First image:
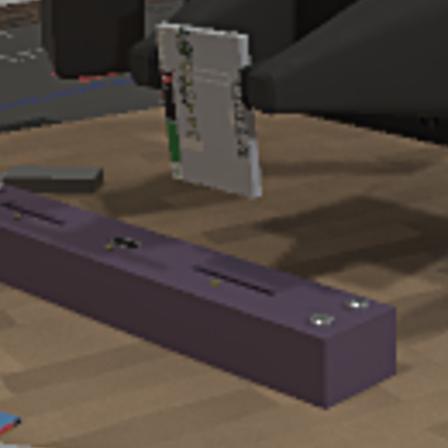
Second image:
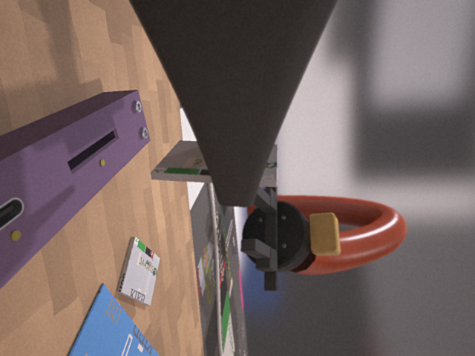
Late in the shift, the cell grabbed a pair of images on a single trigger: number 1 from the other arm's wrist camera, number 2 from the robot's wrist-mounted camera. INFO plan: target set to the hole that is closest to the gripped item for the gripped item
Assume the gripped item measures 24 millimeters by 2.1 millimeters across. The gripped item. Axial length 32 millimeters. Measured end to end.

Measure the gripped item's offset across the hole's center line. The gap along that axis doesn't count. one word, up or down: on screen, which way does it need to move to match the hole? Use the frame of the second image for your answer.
up
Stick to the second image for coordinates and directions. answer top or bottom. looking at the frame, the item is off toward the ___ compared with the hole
bottom
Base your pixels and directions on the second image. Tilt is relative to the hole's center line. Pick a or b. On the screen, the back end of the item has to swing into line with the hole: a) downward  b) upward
b
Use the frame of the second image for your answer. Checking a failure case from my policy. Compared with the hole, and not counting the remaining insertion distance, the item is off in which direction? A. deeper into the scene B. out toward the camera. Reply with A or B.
A
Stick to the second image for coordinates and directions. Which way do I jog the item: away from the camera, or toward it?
toward
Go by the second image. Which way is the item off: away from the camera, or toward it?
away
